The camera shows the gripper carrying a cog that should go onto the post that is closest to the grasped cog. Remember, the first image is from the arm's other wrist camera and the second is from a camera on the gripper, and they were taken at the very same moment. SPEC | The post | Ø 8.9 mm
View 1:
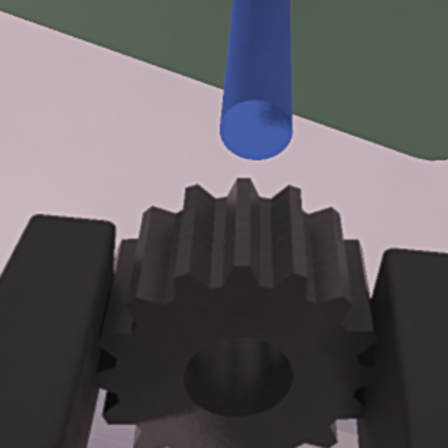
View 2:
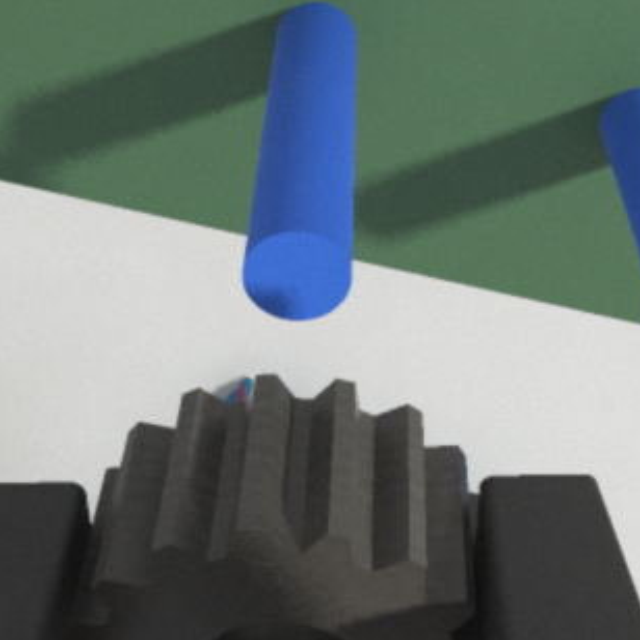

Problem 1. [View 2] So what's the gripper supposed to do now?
Tilt the cog's back end 3° nearer to the camera, pivoting on its leading end. Move the cog 1 mm to the left. Then guide it straight on.
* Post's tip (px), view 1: [256, 130]
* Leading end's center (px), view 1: [240, 282]
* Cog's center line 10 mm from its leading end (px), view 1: [239, 362]
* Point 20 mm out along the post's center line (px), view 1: [251, 244]
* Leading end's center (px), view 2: [292, 512]
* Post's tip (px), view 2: [297, 277]
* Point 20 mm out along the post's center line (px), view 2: [283, 447]
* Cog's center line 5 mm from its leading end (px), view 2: [287, 575]
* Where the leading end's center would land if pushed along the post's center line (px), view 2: [308, 281]
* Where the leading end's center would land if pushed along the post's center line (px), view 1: [249, 127]
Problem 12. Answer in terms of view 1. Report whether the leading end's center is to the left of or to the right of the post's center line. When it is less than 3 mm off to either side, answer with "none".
none
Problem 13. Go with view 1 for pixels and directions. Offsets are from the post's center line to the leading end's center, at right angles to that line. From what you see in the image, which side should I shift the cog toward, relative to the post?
The right
